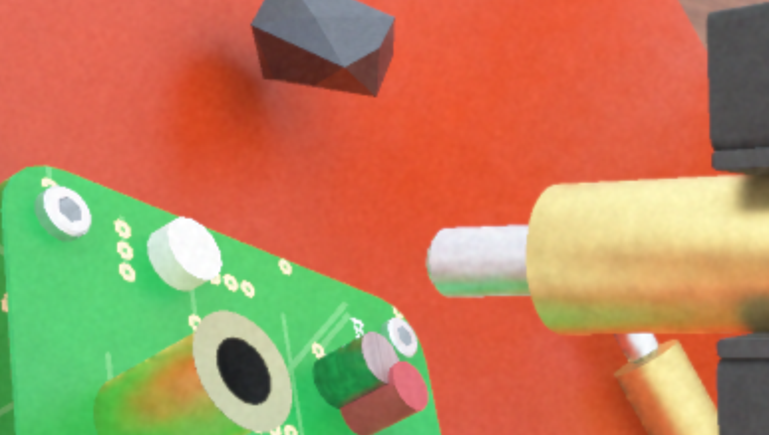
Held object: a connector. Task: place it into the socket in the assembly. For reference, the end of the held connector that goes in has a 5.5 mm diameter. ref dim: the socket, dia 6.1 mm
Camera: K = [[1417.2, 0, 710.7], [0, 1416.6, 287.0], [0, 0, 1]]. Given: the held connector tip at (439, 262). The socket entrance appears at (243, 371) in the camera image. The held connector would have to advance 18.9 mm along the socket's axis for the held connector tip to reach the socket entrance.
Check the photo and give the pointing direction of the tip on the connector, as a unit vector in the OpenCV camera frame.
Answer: [-0.93, 0.02, 0.37]
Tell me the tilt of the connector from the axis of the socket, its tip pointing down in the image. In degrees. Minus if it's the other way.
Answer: -23
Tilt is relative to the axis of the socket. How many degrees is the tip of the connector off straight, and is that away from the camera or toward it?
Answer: 7°, away from the camera
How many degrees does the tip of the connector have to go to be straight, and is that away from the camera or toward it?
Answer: 7°, toward the camera
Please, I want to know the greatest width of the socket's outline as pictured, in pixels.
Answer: 74
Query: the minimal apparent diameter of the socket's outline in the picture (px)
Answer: 46
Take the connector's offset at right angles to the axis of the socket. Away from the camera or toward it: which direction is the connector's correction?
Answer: Toward the camera.
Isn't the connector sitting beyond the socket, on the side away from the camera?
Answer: Yes
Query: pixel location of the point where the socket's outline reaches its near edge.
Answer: (223, 382)
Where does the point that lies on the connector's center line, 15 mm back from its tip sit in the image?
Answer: (609, 258)
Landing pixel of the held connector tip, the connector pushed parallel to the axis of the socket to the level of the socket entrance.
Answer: (264, 358)
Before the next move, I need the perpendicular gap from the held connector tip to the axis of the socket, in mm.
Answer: 3.2
